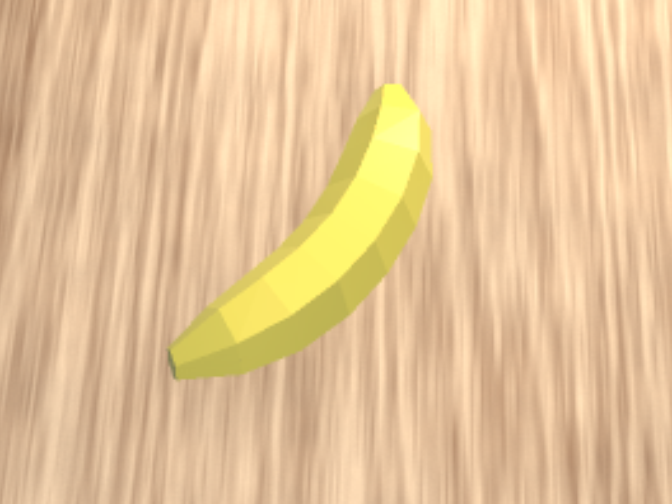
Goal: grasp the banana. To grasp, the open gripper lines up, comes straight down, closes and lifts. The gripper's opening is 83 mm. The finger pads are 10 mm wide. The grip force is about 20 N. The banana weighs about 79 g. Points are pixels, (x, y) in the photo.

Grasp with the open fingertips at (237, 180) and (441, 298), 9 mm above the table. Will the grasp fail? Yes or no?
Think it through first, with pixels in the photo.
Way in: clear.
The fingers overlap it by 21 mm from their tips.
Width at the pads: 34 mm
Once gripped, the pads press on it head-on.
Weight: about 79 g
Center of mass: (332, 239), 4 mm horizontally from the middle of where it's gripped
The pads can hold that.
Answer: No
